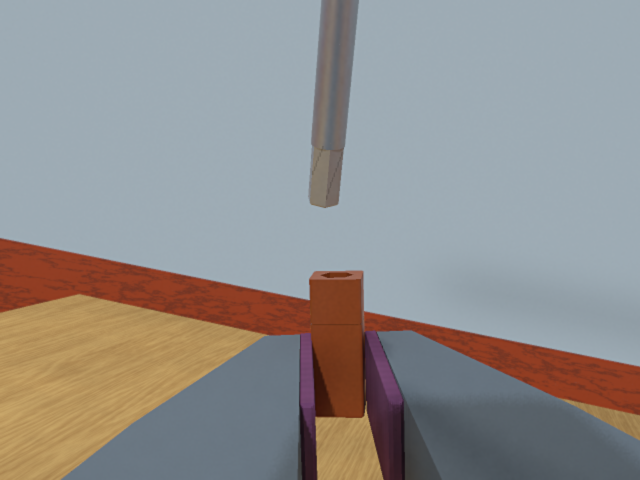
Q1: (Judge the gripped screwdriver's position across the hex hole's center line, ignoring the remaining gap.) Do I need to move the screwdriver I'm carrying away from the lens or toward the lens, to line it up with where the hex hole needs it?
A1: I need to move it away from the lens.

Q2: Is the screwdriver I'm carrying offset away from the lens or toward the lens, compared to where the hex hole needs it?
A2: It's offset toward the lens.

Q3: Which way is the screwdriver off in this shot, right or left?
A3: It's off to the left.

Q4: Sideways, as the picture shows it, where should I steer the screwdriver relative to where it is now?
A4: Further right

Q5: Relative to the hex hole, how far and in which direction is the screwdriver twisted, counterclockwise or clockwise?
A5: It's twisted 16° clockwise.

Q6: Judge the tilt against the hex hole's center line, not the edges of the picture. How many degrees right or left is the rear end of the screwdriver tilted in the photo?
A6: 6° right.

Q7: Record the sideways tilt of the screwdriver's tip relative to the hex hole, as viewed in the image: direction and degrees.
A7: Left, 6°

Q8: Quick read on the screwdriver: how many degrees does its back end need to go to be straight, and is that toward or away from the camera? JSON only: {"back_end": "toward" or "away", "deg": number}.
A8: {"back_end": "away", "deg": 19}

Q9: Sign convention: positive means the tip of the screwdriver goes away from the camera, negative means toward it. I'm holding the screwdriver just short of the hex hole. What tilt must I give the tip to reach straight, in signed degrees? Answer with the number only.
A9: -19

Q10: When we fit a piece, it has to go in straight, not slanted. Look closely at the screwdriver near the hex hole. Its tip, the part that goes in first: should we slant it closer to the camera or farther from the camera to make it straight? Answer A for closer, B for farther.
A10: A
